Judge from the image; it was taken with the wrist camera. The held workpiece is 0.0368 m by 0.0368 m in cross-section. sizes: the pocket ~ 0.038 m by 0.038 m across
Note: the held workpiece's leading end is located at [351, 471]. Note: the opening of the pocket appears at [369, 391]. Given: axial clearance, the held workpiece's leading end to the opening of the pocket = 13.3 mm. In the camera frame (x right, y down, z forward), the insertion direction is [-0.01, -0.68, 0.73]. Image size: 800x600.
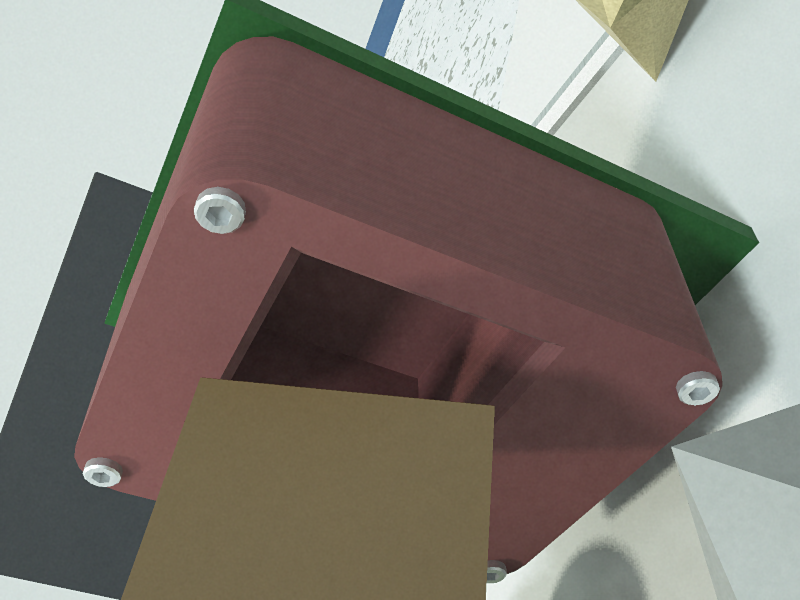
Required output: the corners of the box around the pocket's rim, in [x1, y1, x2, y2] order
[207, 262, 546, 489]
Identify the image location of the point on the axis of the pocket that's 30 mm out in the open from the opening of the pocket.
[366, 576]
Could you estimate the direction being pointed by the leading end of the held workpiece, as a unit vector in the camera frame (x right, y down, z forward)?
[0.11, -0.72, 0.69]
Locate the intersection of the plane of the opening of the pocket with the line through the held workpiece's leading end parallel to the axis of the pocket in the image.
[353, 397]
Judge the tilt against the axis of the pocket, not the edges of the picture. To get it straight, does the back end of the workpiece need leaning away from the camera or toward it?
Toward the camera
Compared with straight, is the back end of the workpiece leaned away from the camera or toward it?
Away from the camera
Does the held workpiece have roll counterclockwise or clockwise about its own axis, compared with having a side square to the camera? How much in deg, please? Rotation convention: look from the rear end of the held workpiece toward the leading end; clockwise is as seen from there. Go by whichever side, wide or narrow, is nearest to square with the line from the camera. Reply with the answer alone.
7.6 degrees counterclockwise
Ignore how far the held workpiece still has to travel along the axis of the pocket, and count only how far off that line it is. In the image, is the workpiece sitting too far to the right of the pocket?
No
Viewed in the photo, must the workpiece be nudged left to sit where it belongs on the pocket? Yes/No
No
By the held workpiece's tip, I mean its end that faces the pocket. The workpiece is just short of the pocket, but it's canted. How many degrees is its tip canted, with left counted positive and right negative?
-7.2°
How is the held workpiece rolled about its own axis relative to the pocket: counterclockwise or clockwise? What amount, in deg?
26.4 degrees counterclockwise
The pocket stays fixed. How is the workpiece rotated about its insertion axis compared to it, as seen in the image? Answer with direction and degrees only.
counterclockwise 26.4 degrees
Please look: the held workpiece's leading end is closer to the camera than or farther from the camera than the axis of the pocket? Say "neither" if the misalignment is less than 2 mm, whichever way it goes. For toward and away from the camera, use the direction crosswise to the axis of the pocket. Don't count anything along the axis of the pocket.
neither
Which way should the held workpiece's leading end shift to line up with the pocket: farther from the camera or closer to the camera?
closer
